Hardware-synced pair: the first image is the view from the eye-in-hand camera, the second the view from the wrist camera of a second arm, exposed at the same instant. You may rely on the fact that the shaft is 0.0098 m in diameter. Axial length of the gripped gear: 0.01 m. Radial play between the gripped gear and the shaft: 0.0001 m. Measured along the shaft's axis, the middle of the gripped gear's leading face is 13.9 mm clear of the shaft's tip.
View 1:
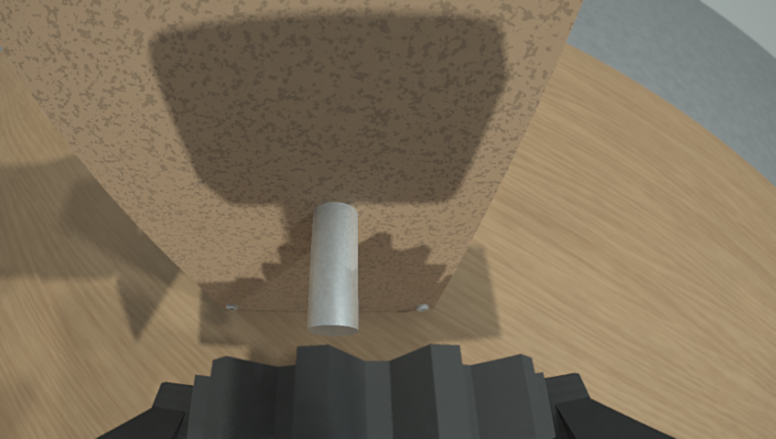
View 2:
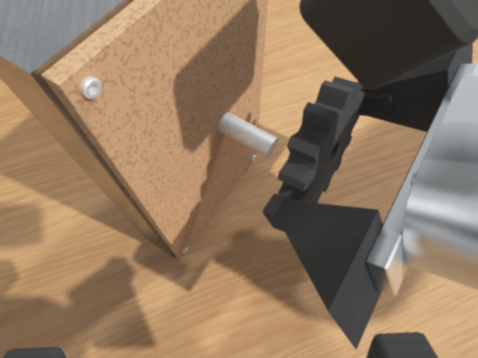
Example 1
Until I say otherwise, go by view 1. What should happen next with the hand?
Swing the gripped gear's back end 9.5 degrees further from the camera, pivoting on its leading end. Move the gripped gear 0.0064 m to the left and 0.0065 m further from the camera. Then slide it straight on.
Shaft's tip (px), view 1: x=332, y=331
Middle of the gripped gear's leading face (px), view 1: x=369, y=401
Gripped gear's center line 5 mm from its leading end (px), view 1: x=370, y=430
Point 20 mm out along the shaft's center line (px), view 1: x=333, y=435
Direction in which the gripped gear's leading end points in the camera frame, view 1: [-0.04, -0.77, 0.63]
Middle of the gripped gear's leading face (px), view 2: x=310, y=143
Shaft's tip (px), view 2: x=272, y=148
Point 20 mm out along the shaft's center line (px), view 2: x=313, y=169
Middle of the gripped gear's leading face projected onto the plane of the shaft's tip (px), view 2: x=281, y=129
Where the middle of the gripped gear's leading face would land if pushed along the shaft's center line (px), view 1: x=367, y=322
